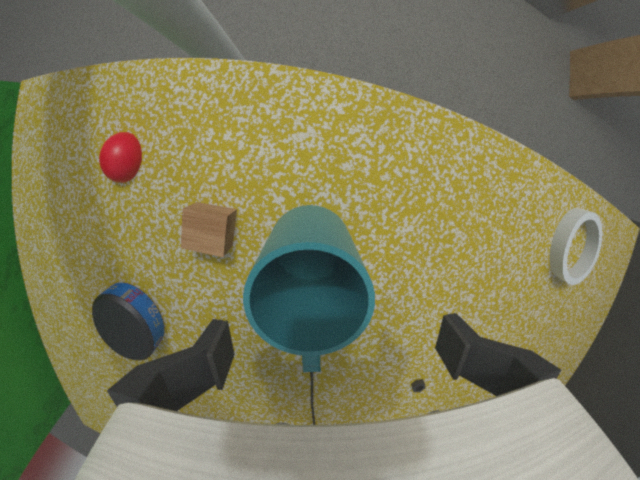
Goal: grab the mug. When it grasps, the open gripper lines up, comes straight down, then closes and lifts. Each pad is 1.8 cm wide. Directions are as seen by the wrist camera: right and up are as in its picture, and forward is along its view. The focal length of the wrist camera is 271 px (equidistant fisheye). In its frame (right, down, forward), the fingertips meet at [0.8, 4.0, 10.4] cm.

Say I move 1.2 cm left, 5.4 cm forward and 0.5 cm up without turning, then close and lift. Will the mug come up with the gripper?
Yes.

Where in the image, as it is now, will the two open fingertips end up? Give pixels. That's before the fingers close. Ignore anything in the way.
[239, 298] and [384, 297]

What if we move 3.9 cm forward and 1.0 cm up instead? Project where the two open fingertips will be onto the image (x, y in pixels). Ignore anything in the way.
[252, 295] and [411, 292]

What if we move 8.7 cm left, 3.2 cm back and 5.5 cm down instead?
[74, 429] and [230, 479]

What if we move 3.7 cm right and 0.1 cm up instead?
[320, 339] and [503, 321]

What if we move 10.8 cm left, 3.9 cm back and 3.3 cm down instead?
[31, 386] and [163, 442]
